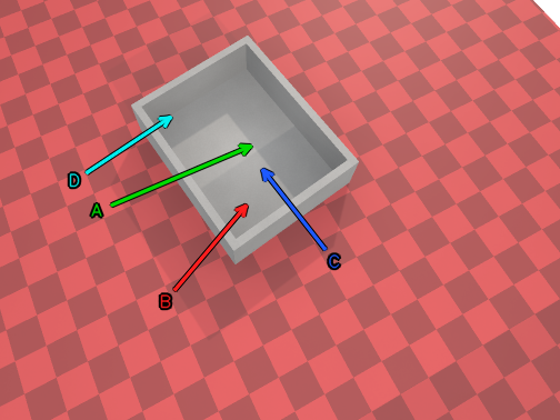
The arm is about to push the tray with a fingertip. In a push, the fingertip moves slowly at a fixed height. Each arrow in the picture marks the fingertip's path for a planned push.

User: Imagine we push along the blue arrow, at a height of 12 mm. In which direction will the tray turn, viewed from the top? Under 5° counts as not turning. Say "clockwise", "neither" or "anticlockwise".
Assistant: neither
